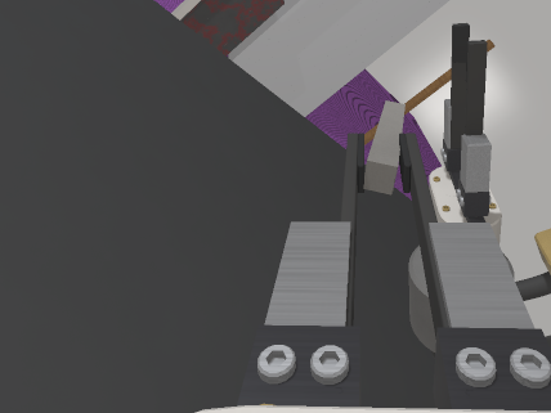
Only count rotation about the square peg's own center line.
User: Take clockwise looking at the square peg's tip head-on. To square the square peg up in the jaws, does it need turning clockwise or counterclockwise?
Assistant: clockwise
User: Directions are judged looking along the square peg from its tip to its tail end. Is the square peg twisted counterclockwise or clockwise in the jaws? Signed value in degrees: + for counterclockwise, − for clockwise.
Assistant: +11
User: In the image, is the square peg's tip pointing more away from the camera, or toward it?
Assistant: away
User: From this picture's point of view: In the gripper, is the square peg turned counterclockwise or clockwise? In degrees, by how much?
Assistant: 11 degrees clockwise
